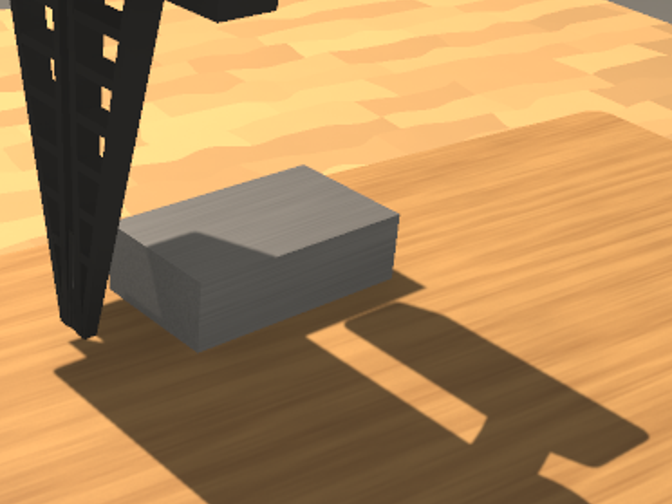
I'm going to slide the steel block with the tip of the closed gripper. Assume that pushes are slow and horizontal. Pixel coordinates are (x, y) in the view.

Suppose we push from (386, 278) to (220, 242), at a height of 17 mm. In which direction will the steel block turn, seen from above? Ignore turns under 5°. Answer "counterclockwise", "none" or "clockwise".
clockwise
